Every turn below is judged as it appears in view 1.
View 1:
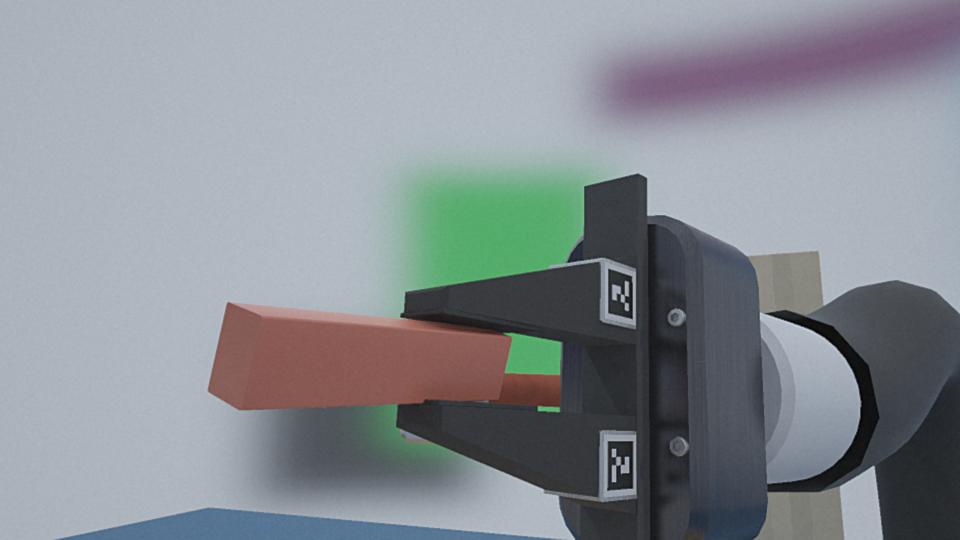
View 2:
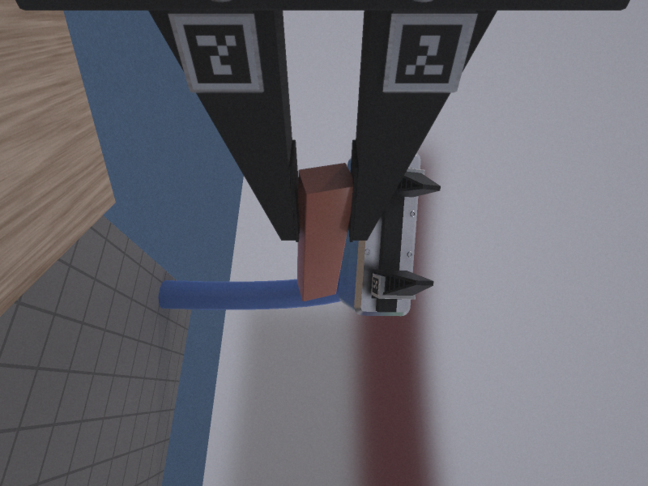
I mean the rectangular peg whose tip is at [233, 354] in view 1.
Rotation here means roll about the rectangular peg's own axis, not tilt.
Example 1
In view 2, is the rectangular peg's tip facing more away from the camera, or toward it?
Away

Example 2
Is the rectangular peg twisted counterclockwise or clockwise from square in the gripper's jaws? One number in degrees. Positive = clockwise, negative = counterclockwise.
16

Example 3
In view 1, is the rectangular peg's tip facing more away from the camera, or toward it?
Toward
